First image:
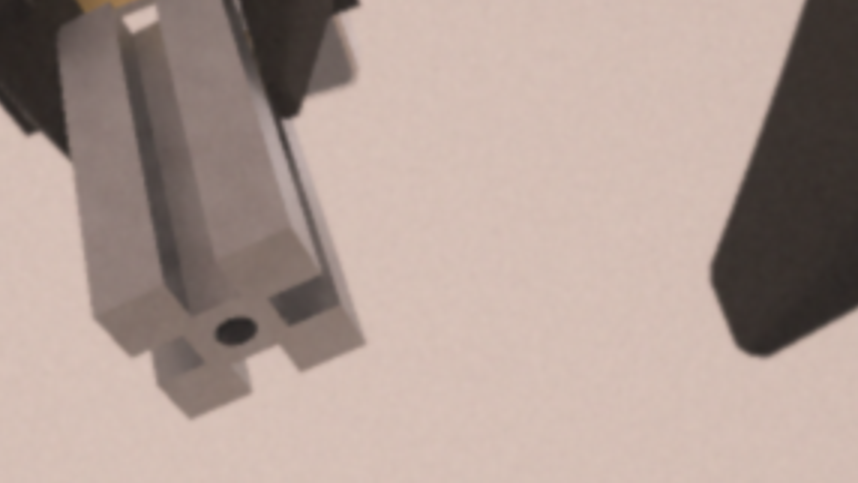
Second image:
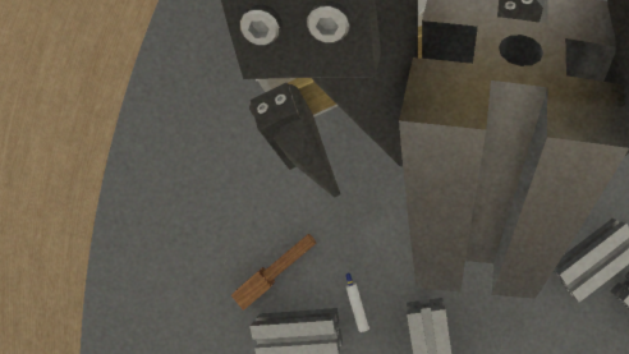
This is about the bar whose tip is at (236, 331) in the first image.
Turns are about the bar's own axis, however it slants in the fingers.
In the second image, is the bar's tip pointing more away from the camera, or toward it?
away

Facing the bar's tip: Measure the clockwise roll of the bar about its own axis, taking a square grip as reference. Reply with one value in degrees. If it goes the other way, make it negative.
-5
